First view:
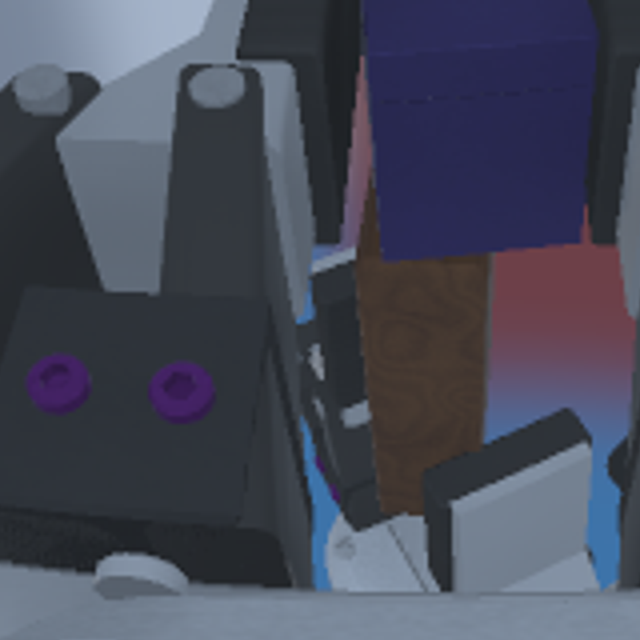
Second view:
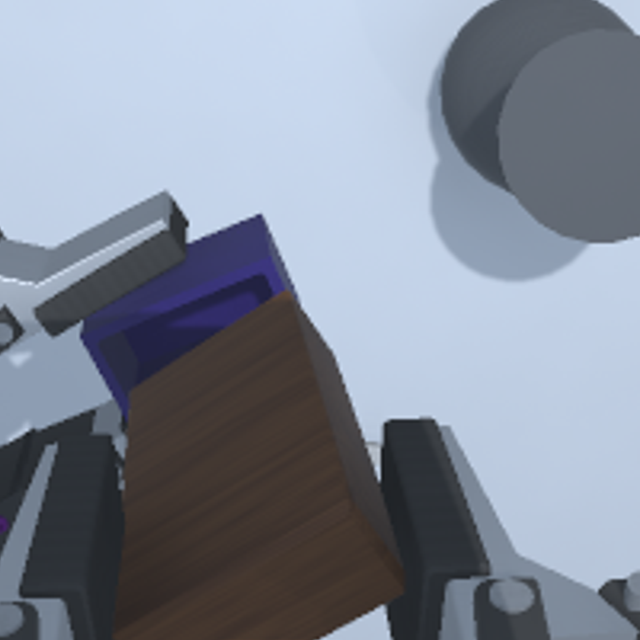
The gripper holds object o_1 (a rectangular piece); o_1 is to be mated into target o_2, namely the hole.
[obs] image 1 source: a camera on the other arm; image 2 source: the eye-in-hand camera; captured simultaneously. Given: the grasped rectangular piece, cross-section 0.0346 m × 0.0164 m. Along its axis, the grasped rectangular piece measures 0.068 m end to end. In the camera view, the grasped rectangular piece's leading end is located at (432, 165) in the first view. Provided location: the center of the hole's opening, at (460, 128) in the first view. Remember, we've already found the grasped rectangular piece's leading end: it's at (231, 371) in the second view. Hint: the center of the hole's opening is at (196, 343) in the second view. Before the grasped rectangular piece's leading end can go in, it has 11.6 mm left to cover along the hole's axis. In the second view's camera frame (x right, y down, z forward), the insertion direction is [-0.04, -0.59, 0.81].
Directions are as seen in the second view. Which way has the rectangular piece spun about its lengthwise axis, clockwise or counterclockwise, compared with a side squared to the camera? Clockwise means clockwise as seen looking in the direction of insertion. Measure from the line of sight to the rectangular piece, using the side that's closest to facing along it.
Counterclockwise
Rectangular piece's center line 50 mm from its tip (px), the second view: (251, 531)
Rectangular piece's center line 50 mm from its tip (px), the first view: (436, 376)
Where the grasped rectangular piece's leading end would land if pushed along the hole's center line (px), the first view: (431, 98)
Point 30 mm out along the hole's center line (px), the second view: (195, 419)
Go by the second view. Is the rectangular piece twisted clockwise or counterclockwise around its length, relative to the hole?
Counterclockwise
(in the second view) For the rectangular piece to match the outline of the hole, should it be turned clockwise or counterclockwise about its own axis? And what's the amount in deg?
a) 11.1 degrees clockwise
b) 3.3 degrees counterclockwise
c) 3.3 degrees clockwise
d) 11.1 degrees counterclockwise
a
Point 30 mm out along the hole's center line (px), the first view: (460, 286)
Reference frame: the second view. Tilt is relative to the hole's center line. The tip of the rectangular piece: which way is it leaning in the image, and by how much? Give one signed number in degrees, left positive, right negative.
1.6°
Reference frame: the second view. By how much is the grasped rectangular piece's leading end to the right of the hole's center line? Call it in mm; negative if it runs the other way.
6.5
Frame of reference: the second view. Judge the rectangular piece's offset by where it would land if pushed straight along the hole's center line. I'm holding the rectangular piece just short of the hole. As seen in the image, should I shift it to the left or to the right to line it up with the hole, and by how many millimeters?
To the left, 6.5 mm
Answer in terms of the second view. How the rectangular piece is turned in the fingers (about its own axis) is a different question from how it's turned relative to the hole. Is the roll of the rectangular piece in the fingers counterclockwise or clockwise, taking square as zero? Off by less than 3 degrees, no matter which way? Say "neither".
Counterclockwise
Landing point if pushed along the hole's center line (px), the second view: (229, 344)
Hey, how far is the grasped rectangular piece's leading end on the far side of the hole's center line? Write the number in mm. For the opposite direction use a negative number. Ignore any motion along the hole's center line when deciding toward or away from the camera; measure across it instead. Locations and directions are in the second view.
0.4
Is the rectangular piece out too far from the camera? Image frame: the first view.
Yes
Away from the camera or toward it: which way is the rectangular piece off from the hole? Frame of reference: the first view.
away
